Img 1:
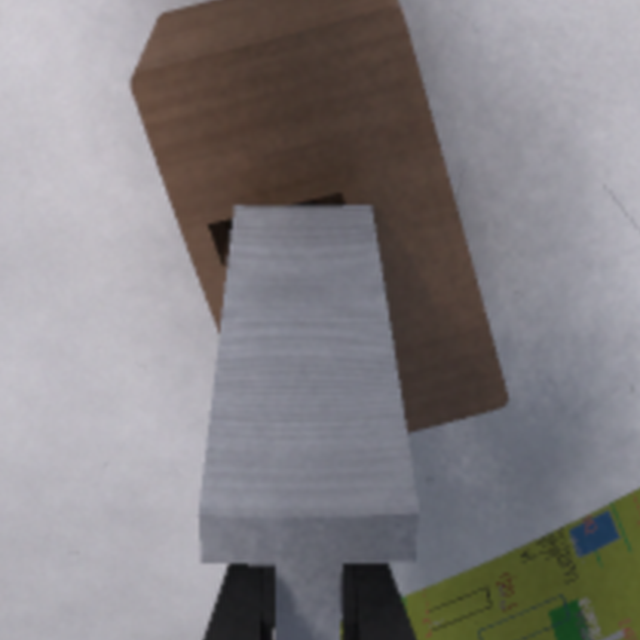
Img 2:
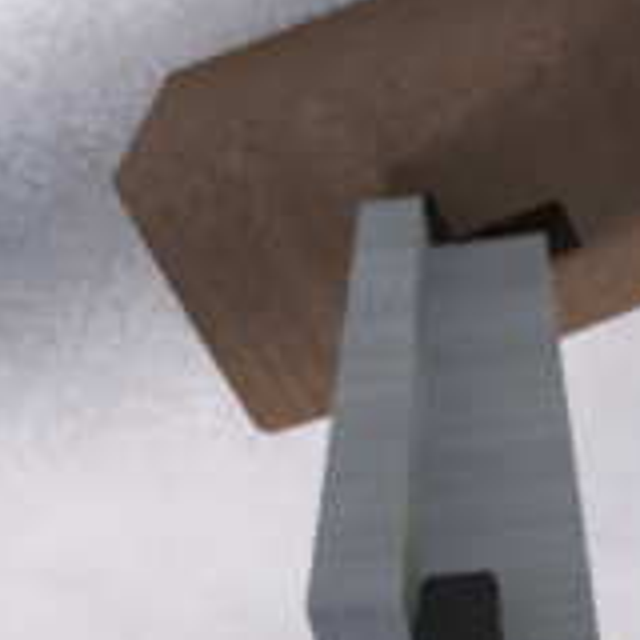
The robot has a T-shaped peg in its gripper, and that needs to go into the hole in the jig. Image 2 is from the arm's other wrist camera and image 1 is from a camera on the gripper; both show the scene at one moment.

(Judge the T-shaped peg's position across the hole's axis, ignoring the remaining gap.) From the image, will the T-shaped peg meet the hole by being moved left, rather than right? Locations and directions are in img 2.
No
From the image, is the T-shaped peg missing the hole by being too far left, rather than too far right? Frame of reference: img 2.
Yes
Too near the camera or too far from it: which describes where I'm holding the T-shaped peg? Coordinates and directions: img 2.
Too near the camera.
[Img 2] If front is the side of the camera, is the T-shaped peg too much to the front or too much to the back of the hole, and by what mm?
Too much to the front, 2 mm.
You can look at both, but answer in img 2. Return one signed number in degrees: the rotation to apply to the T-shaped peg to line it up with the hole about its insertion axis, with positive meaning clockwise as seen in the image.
-16
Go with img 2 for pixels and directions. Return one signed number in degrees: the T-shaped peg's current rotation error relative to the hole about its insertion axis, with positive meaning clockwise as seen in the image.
16
